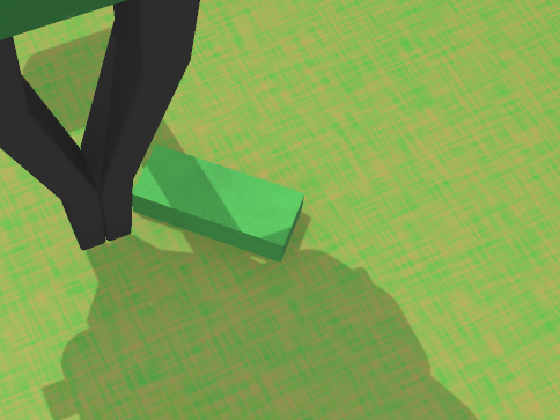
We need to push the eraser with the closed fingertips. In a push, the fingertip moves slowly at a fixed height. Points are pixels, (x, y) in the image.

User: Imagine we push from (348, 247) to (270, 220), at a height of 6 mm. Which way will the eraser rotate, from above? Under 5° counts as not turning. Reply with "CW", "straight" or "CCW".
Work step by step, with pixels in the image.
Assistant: In the image, it goes mostly left.
The center of mass is at (217, 202).
The push's line passes through the center of mass.
Pushing left, through the center of mass, slides it with almost no turn.
Answer: straight
